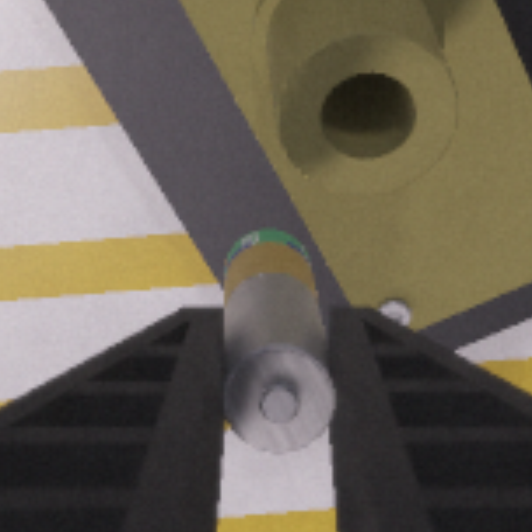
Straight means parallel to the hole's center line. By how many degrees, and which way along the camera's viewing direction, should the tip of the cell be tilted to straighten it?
17° toward the camera

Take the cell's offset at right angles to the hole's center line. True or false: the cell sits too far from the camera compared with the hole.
True

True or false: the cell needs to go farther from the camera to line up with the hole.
False

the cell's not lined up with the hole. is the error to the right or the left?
to the left

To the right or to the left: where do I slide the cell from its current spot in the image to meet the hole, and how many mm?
To the right, 16 mm

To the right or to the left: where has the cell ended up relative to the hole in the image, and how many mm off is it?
To the left, 16 mm
